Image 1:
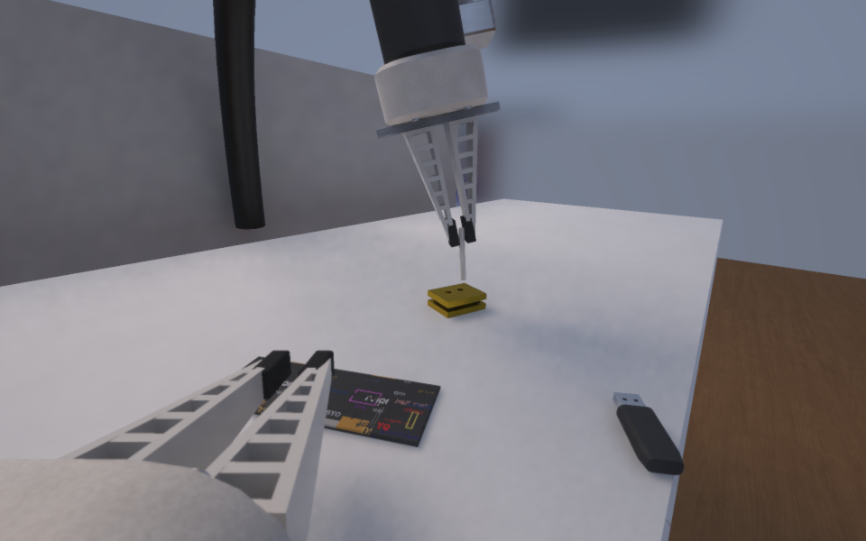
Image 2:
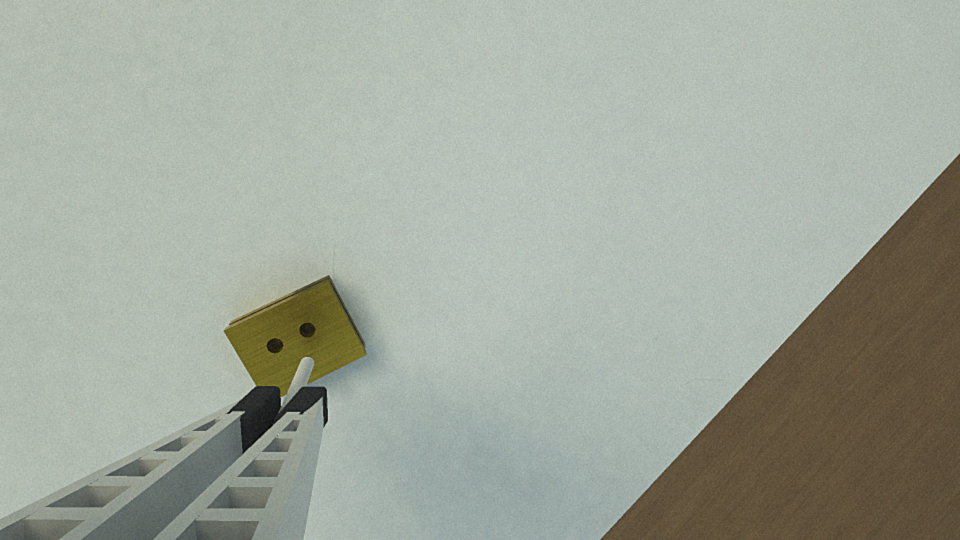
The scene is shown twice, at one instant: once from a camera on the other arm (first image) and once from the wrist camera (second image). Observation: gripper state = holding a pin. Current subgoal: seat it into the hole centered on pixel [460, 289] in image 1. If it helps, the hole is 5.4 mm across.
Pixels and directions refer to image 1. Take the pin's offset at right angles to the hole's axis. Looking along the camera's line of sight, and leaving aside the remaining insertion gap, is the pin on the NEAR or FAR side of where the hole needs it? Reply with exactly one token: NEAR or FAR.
NEAR

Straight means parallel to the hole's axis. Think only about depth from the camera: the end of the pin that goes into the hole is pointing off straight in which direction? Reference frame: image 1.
Away from the camera

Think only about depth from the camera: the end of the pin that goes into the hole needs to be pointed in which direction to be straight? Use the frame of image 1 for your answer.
Toward the camera

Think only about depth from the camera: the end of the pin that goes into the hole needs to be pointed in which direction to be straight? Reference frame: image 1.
Toward the camera

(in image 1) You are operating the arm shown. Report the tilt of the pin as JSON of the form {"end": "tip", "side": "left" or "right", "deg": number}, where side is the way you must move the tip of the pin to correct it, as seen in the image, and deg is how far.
{"end": "tip", "side": "left", "deg": 4}

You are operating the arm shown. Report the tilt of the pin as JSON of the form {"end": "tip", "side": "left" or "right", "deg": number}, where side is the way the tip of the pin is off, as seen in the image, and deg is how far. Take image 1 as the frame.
{"end": "tip", "side": "right", "deg": 4}

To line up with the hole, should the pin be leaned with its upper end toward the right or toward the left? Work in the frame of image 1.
Its upper end should be leaned toward the right.

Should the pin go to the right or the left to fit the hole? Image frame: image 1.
It should go to the left.
